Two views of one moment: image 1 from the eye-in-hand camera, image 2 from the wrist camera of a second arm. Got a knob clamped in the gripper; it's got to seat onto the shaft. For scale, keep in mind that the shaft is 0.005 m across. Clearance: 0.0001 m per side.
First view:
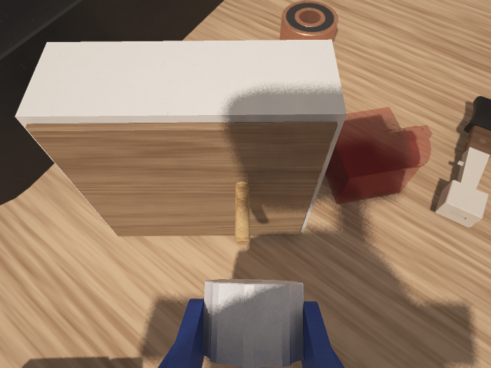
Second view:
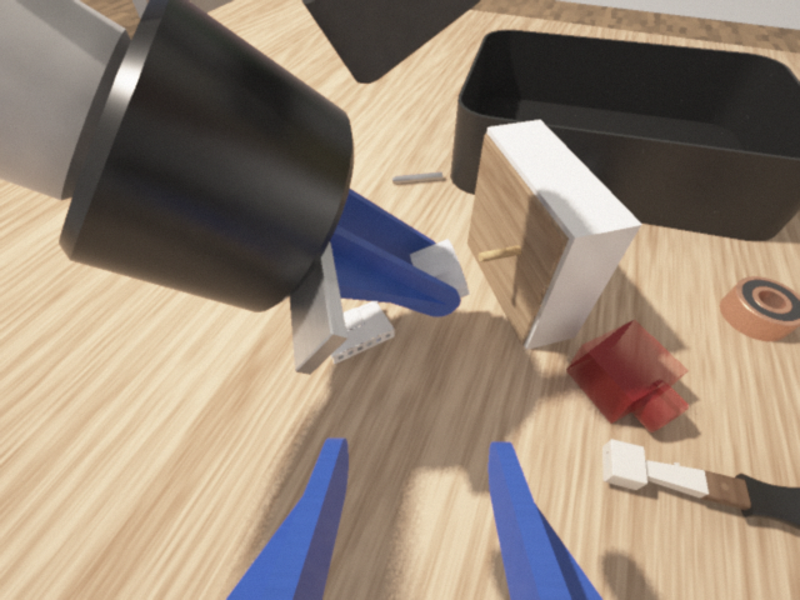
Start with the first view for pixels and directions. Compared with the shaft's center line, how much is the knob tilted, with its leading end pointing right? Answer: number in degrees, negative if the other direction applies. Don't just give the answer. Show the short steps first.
Leading end at (253, 281)
20 mm back along its center line: (253, 350)
If it were straight, that would be at (255, 352)
The difference has a component of 1.8 px left
At about 3.45 px/mm, that's 1.8 / 3.45 = 0.5 mm
Its rear end leans asin(0.5 / 20) = 1° that way, so its leading end points right
Final answer: 1

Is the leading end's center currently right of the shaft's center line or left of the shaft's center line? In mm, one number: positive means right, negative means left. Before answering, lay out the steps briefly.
Leading end at (253, 281), shaft at (242, 242)
Gap along the axis ≈ 12.7 mm
Pushed straight on, it lands at (253, 242)
Its miss has a component of 10.8 px right
Scale that way ≈ 3.03 px/mm
Offset = 10.8 / 3.03 = 3.6 mm
Final answer: 3.6

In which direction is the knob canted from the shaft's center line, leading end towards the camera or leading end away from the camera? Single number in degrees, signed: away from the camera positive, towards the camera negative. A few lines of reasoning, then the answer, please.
If it were straight, the knob would be seen about 75° from end-on
It's seen about 93° from end-on
Its rear end leans 93 - 75 = 18° away from the camera, so its leading end points towards the camera
Final answer: -18

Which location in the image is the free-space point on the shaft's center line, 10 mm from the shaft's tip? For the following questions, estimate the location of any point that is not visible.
(242, 272)

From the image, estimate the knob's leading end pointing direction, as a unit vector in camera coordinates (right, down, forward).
[0.02, -0.97, 0.23]

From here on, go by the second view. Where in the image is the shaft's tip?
(479, 258)

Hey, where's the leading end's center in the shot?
(459, 267)

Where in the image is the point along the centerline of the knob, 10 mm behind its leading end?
(440, 274)

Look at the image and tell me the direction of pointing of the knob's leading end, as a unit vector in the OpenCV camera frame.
[0.93, -0.36, -0.08]

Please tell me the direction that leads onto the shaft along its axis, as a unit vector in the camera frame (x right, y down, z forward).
[0.96, -0.21, 0.17]

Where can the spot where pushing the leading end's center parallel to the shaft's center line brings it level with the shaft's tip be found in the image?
(482, 262)

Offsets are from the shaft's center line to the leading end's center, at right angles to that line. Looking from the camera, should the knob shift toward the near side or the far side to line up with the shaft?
Far side

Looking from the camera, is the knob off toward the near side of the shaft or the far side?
Near side

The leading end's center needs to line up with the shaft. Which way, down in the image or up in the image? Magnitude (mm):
Up, 2.4 mm
